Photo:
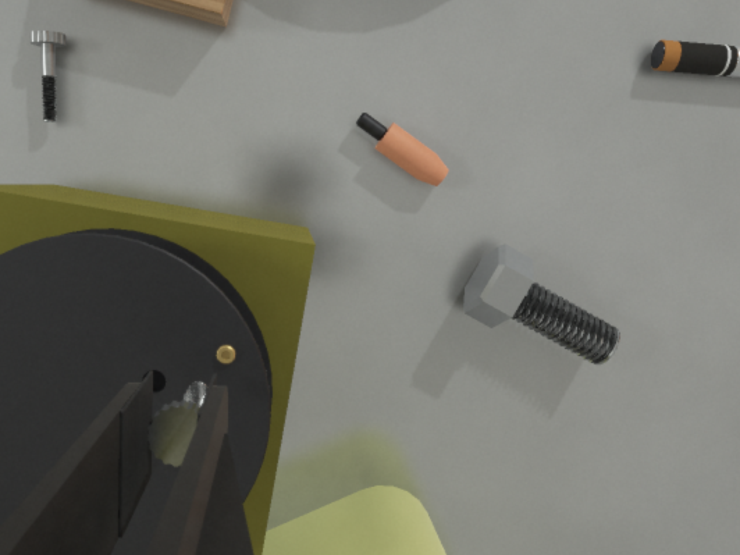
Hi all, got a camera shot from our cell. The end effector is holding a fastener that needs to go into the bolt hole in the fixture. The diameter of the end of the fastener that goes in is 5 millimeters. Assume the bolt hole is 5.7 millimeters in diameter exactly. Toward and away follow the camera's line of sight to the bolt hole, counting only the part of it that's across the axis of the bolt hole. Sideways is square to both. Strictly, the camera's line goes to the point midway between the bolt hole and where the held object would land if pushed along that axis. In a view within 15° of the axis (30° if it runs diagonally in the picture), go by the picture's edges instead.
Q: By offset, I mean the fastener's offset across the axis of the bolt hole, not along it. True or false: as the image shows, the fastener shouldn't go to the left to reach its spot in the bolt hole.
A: False
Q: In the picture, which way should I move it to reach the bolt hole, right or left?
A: left
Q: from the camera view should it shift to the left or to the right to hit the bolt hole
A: to the left
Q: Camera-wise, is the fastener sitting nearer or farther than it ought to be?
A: nearer
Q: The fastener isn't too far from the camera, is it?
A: No, it isn't.
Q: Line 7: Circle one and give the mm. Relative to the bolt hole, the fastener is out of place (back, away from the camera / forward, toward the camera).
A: Forward, toward the camera, 5.8 mm
